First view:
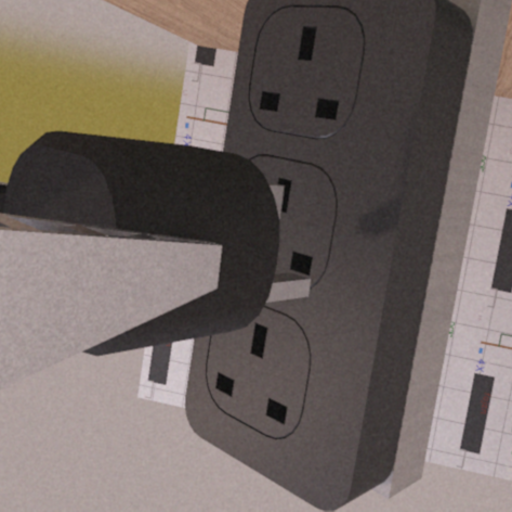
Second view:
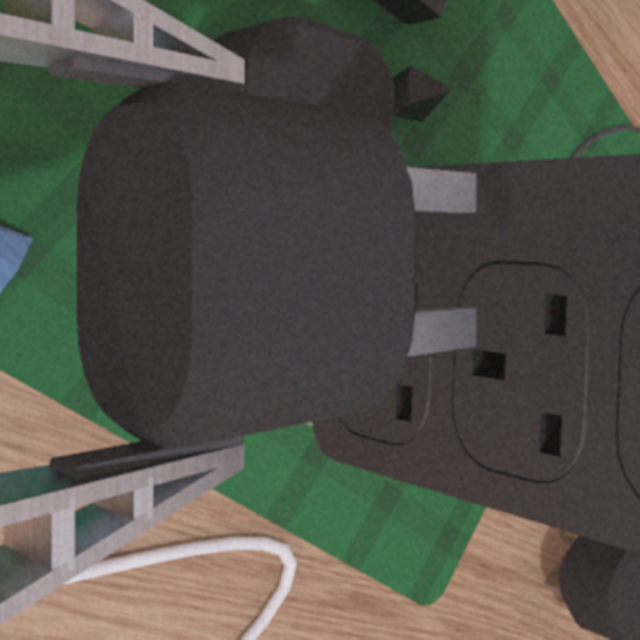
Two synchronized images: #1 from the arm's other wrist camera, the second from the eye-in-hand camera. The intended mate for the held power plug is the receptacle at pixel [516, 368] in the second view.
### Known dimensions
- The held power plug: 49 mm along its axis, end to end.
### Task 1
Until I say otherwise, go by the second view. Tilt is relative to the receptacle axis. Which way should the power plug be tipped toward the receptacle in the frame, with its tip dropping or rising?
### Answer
dropping

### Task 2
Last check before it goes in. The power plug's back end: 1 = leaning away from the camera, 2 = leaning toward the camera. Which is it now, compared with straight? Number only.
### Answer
2

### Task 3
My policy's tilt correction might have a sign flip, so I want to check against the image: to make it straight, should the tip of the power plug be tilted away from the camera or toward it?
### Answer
The tip should be tilted toward the camera.

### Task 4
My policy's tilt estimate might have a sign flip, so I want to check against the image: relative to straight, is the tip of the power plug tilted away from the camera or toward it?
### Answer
The tip is tilted away from the camera.

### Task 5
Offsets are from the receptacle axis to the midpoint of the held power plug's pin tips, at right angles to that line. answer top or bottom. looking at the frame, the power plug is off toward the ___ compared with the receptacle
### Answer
top
